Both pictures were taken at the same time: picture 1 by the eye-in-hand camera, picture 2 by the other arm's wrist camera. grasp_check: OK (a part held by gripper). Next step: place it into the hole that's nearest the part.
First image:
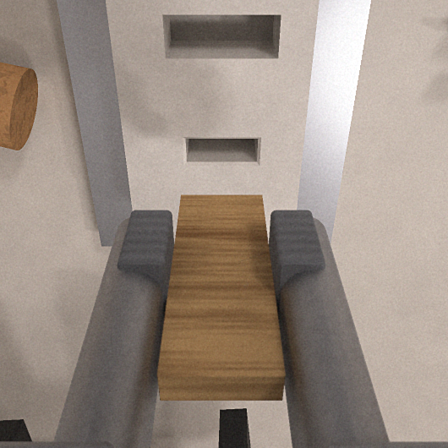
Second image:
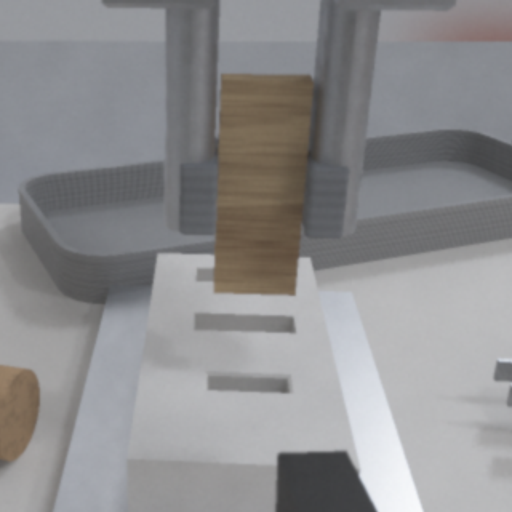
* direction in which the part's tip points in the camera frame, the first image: [0.00, -0.56, 0.83]
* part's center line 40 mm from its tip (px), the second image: (264, 108)
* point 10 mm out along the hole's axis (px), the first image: (221, 170)
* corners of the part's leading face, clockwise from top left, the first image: (180, 194), (262, 194), (261, 216), (182, 216)
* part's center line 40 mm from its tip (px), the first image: (221, 352)
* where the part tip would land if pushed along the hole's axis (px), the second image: (248, 383)
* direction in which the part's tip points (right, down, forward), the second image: [0.00, 0.89, 0.45]

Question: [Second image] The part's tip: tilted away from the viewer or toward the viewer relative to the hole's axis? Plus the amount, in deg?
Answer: 0°

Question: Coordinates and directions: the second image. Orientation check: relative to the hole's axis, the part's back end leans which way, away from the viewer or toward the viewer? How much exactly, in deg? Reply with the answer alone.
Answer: 0°
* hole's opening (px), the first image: (221, 151)
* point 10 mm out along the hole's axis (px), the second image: (250, 345)
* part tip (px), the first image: (221, 205)
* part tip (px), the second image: (253, 289)
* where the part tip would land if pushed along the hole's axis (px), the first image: (221, 153)
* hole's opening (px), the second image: (248, 382)
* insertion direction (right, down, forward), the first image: [0.00, -0.56, 0.83]

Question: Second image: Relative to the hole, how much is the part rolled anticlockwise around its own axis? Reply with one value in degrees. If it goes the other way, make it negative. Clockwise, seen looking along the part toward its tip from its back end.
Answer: 0
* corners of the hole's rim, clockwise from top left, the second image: (207, 372), (287, 375), (290, 391), (207, 388)

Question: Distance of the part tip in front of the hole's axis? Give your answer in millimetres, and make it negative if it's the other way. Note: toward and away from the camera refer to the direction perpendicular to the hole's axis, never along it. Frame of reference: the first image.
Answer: -0.5
